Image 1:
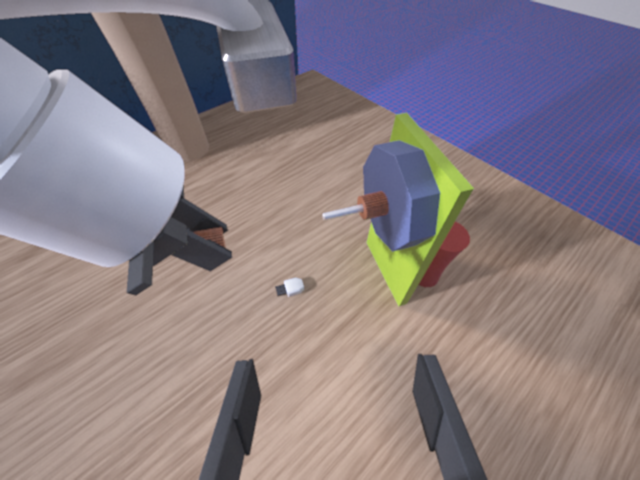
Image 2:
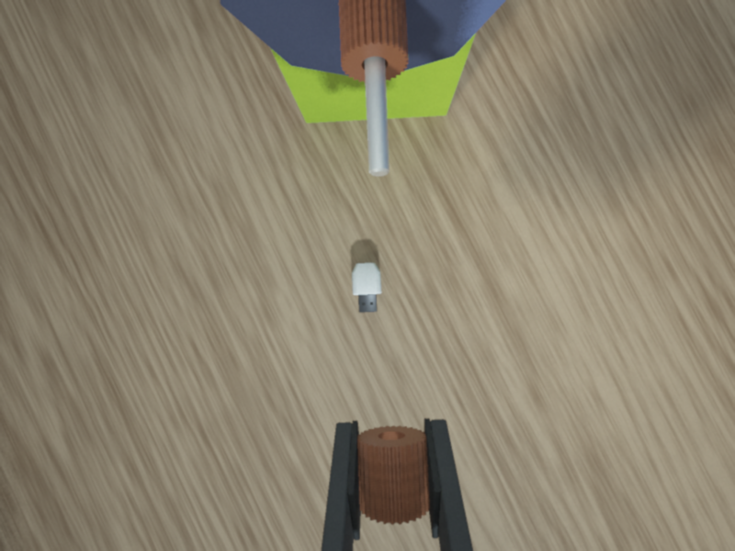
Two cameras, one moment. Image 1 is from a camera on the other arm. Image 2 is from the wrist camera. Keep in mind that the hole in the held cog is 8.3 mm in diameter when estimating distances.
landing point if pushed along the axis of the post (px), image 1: [323, 217]
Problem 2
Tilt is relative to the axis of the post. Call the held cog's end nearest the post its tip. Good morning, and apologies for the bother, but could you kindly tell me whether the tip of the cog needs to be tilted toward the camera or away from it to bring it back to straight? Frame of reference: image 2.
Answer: Toward
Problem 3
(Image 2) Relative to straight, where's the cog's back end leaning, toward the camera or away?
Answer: It's leaning toward the camera.
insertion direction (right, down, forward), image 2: [-0.04, -1.00, 0.02]
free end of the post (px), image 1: [323, 217]
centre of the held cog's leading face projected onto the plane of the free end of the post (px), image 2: [380, 173]
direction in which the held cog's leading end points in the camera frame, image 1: [0.95, -0.18, 0.26]
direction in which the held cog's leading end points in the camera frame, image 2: [-0.04, -0.99, 0.11]
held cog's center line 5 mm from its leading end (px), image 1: [217, 241]
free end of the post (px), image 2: [379, 173]
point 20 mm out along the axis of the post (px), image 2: [382, 237]
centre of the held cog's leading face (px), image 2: [391, 435]
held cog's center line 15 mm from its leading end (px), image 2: [393, 487]
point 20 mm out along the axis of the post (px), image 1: [299, 222]
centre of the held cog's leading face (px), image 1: [224, 240]
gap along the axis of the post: 81.1 mm
